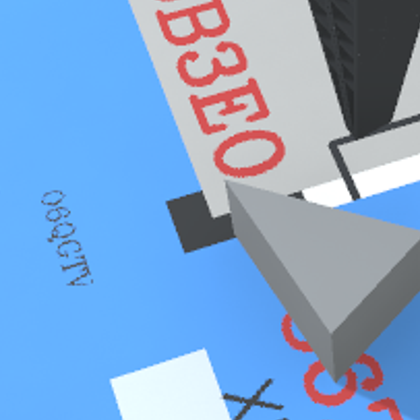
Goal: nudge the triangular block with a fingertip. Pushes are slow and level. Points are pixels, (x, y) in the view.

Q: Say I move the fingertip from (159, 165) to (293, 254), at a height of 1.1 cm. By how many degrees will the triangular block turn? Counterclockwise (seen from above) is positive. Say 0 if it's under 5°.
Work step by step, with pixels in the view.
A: In the view, it goes mostly right.
The center of mass is at (328, 273). Projected to the push's height, it's at (329, 278).
The push's line passes through the center of mass.
Pushing right, through the center of mass, slides it with almost no turn.
Answer: 0
